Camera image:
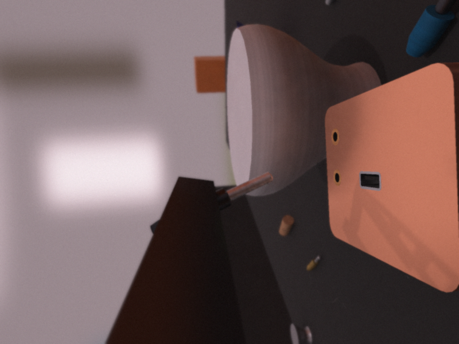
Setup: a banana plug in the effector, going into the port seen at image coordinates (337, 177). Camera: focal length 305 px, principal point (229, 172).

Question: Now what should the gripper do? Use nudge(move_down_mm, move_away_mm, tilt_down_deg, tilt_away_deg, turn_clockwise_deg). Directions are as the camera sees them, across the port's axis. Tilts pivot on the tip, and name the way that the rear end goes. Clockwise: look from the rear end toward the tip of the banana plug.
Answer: nudge(2.5, 28.2, -21, -1, 0)
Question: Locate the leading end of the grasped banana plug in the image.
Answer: (271, 175)
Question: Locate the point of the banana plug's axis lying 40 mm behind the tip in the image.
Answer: (171, 222)
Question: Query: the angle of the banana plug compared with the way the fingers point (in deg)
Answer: 73°
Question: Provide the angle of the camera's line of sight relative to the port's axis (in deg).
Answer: 64°
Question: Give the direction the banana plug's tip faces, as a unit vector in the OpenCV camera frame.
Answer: [0.90, -0.42, 0.10]
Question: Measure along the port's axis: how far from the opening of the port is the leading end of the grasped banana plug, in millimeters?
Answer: 39 mm
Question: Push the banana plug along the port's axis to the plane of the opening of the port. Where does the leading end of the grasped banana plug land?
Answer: (370, 169)
